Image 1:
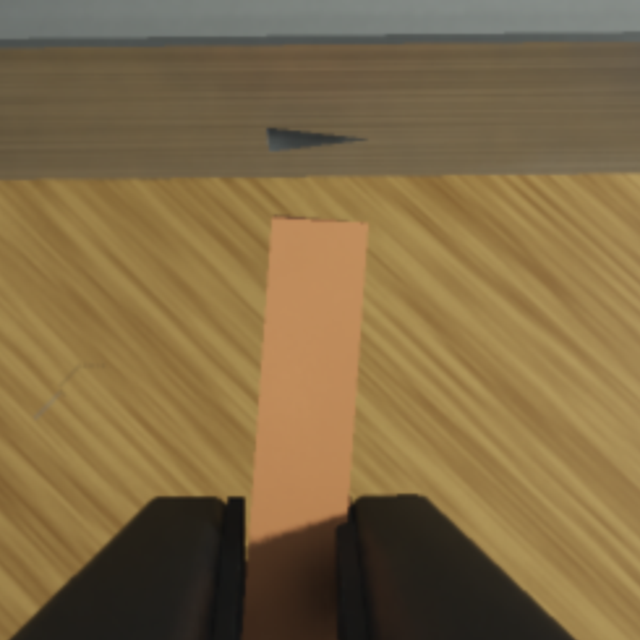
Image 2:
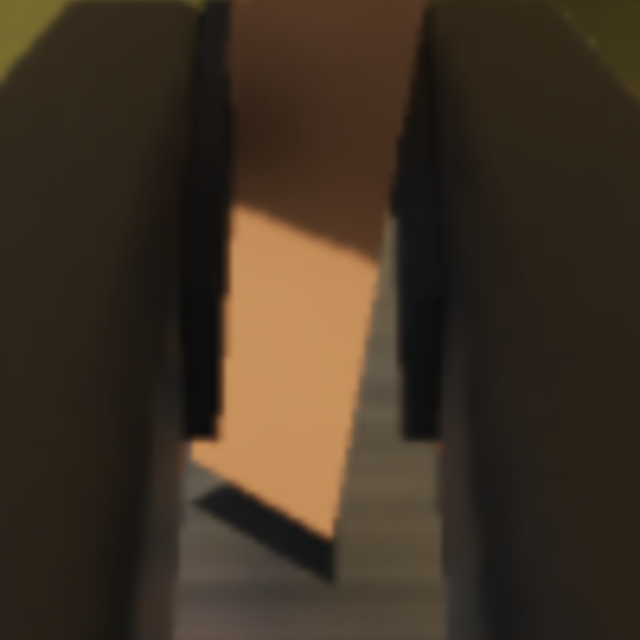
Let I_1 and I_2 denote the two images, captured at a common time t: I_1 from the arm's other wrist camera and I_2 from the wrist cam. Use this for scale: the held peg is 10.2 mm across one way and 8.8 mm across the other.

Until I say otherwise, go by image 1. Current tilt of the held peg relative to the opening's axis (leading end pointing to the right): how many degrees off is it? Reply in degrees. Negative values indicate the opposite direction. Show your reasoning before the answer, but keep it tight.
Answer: Leading end at (304, 218)
30 mm back along its center line: (281, 541)
If it were straight, that would be at (309, 559)
The difference has a component of 27.8 px to the left
At about 11.1 px/mm, that's 27.8 / 11.1 = 2.5 mm
Its back end leans asin(2.5 / 30) = 5° that way, so its leading end points to the right
Answer: 5
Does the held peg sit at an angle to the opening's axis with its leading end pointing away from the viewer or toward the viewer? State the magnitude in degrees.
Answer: 9 degrees toward
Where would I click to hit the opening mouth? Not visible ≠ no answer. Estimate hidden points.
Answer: (302, 140)
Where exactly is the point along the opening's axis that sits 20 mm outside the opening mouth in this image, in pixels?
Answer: (305, 355)
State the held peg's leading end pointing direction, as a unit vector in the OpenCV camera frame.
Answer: [0.07, -1.00, 0.01]
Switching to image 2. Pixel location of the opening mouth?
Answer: (287, 502)
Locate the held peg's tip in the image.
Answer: (284, 461)
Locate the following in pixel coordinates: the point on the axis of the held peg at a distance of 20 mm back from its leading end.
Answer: (310, 275)
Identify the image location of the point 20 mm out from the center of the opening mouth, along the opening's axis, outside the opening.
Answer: (285, 374)
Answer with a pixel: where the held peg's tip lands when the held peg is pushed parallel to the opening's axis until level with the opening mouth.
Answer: (285, 505)
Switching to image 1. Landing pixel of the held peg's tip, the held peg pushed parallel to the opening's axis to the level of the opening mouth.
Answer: (303, 139)
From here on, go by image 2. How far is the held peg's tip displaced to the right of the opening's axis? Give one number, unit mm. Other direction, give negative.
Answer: -0.1
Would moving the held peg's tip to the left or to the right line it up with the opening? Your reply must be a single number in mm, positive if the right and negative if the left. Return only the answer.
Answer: 0.1
